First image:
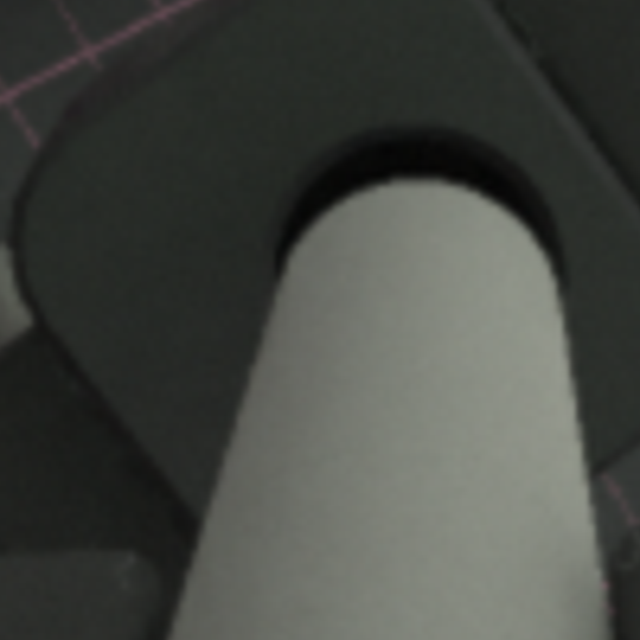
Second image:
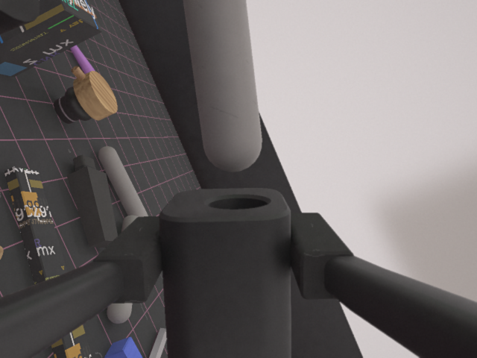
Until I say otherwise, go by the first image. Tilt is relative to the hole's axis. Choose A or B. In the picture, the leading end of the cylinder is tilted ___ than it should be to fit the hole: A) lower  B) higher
B
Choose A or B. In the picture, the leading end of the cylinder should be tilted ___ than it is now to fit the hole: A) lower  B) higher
A
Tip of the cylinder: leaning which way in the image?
Right
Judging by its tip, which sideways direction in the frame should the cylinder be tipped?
Left
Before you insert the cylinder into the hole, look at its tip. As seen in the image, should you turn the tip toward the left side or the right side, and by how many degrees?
The left side, 4 degrees
